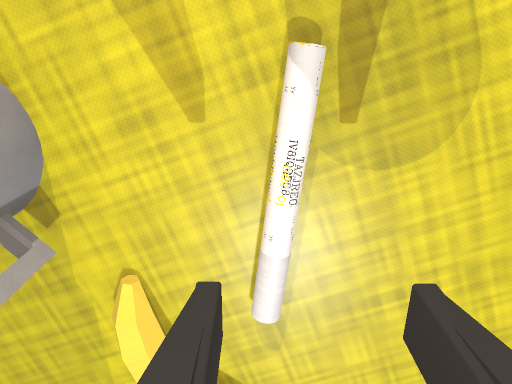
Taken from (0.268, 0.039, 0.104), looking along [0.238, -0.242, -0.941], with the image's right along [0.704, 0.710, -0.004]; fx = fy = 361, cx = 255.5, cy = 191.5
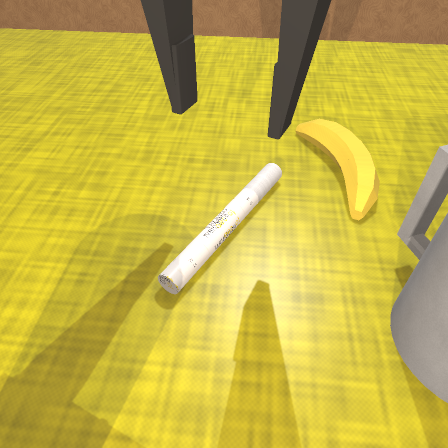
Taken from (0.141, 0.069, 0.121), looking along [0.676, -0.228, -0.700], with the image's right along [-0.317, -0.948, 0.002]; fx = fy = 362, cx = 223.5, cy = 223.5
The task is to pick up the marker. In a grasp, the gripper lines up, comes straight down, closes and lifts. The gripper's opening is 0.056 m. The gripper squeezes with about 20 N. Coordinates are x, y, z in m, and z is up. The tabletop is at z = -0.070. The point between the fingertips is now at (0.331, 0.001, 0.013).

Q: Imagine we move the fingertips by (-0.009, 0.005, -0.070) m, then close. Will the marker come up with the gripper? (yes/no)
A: no

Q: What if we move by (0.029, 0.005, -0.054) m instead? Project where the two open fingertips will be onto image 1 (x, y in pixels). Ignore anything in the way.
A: (286, 265) and (408, 266)

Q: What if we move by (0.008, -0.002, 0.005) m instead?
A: (233, 339) and (421, 341)

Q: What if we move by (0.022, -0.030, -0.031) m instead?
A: (216, 336) and (350, 337)

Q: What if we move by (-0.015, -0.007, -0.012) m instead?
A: (178, 273) and (348, 275)

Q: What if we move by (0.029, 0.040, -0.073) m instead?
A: (336, 200) and (451, 201)

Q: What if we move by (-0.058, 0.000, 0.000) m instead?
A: (64, 182) and (275, 183)
